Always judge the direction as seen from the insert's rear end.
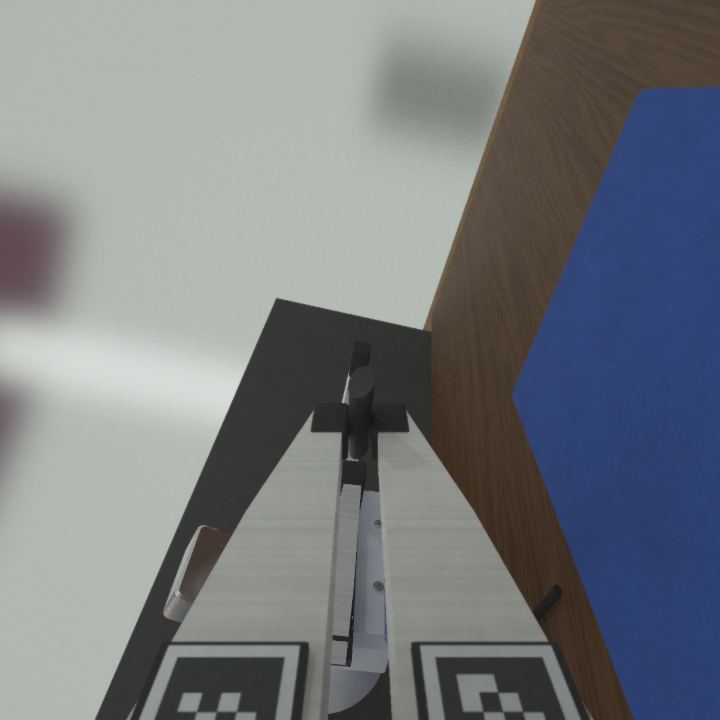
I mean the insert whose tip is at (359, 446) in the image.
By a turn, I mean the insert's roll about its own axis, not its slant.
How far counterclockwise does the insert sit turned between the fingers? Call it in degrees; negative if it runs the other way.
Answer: -22

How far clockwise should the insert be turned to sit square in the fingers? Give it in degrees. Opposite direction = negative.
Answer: -22
